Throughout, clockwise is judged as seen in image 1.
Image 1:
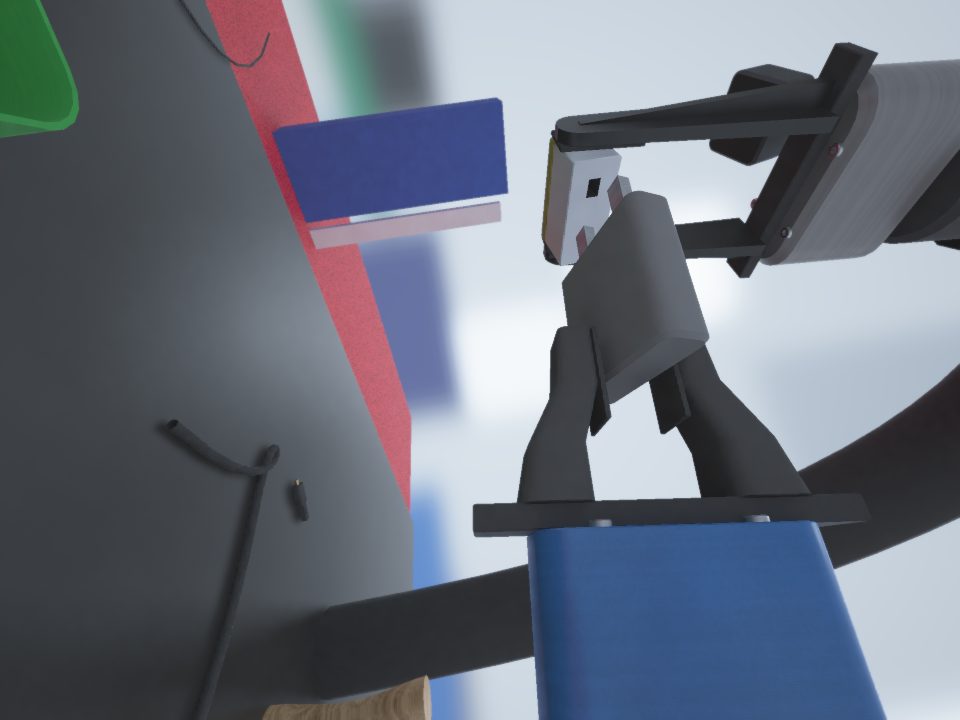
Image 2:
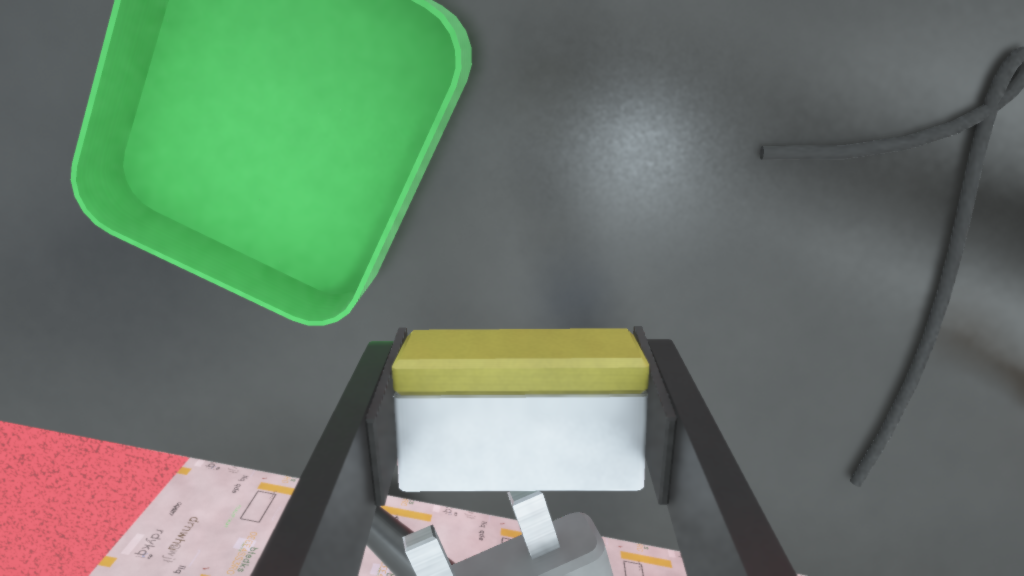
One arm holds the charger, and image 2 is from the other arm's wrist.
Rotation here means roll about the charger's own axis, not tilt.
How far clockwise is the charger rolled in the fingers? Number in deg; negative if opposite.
16
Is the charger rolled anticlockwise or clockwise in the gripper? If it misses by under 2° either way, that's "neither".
Clockwise
